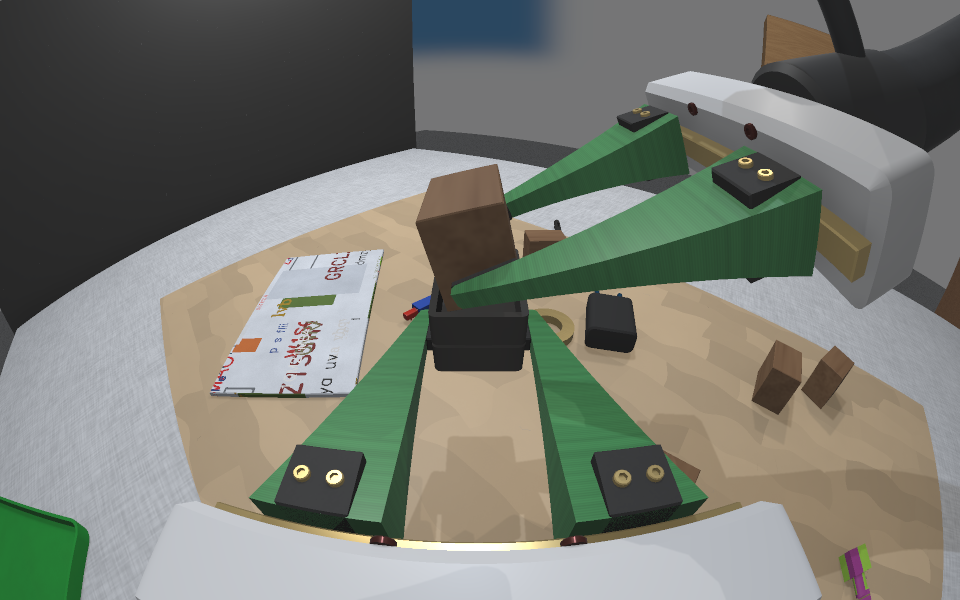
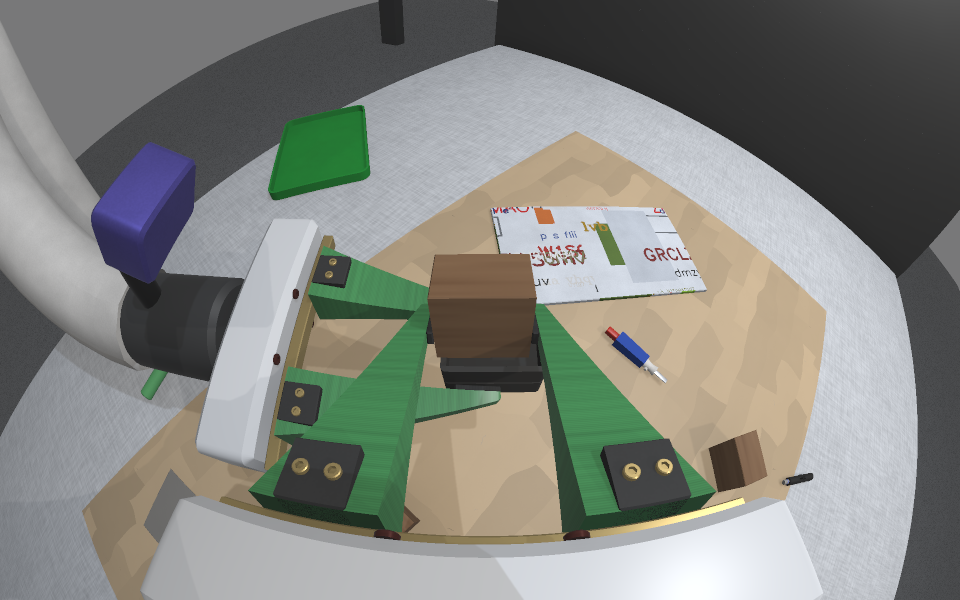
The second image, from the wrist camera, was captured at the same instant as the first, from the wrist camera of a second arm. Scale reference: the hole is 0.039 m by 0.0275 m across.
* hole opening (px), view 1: (478, 277)
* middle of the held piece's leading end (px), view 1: (484, 273)
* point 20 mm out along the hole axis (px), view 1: (478, 228)
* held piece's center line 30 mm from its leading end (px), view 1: (462, 194)
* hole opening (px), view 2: (494, 336)
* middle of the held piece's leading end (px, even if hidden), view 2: (482, 334)
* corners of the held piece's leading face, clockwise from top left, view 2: (442, 314), (523, 314), (527, 357), (438, 357)
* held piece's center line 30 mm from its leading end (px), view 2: (482, 278)
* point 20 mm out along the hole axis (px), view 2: (495, 311)
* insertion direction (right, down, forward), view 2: [0.01, 0.56, 0.83]
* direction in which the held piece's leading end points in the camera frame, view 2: [0.02, 0.73, 0.68]
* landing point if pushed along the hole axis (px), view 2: (482, 340)
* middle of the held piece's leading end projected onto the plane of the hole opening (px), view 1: (484, 285)
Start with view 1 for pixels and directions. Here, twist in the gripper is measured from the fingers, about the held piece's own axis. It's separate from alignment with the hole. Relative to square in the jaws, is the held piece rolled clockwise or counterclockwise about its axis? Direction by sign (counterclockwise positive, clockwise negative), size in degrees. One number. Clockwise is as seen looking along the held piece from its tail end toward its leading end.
-0.1
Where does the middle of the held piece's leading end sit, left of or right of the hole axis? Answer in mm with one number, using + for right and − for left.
2
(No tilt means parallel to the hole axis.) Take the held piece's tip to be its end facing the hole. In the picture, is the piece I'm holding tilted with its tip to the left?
No
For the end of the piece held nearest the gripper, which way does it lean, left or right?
left
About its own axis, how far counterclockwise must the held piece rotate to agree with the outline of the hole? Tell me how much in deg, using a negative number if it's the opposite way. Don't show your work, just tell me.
0.0
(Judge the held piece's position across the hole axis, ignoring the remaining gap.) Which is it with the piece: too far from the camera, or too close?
Too close to the camera, 5 mm.
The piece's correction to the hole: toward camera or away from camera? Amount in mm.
Away from camera, 5 mm.
